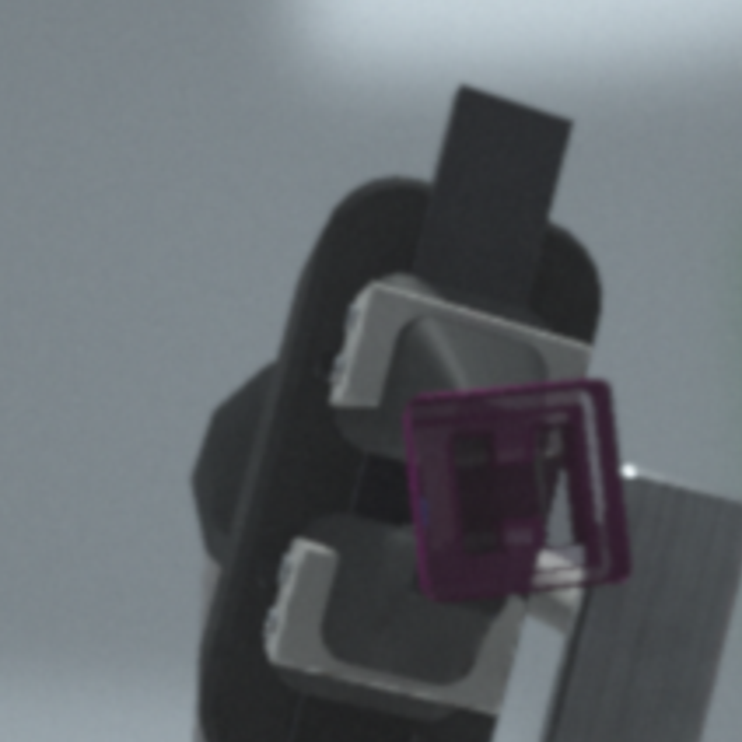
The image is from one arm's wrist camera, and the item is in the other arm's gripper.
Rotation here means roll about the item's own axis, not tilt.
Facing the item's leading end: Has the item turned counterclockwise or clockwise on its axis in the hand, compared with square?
counterclockwise
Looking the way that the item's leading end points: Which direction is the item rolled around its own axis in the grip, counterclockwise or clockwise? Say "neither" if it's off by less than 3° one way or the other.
clockwise
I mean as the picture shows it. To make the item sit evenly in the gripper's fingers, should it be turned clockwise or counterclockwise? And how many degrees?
21° clockwise
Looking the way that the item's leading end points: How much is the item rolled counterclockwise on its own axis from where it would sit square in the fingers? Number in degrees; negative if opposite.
-21
